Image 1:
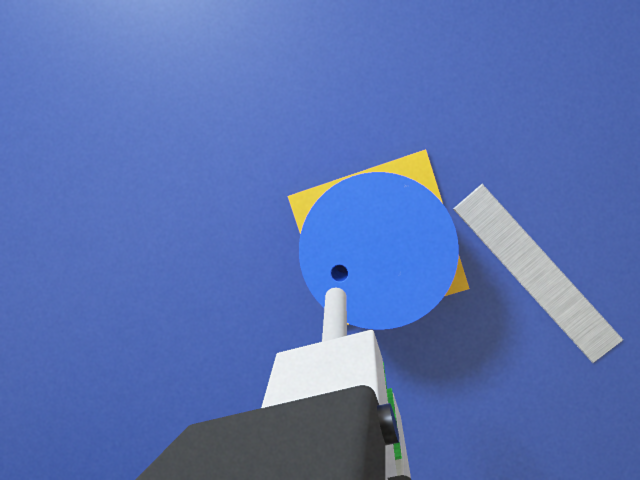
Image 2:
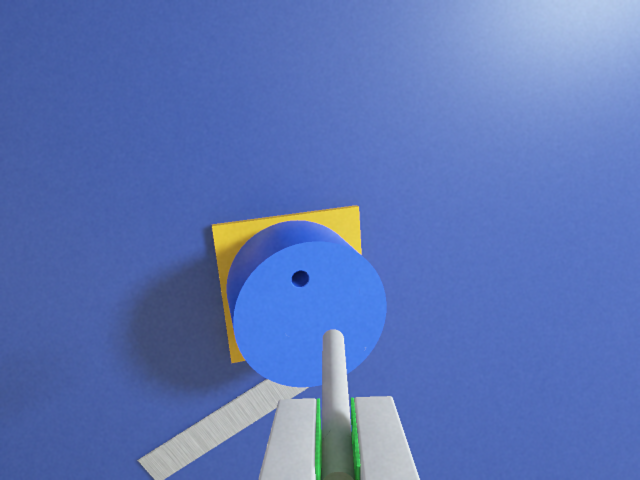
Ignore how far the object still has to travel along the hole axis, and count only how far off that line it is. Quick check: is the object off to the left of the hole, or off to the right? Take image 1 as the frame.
It's off to the right.
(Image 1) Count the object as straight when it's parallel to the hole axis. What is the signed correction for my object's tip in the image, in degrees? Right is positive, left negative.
4.0°
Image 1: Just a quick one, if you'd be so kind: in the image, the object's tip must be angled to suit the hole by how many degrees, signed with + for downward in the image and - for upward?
+14.3°
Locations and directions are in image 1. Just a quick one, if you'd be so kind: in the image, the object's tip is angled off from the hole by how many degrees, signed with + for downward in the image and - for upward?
-14.3°
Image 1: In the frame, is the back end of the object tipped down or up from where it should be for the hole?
down
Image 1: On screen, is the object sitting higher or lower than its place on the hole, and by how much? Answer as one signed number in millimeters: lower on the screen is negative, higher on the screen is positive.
+0.7 mm
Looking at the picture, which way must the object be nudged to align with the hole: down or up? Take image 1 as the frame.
Down
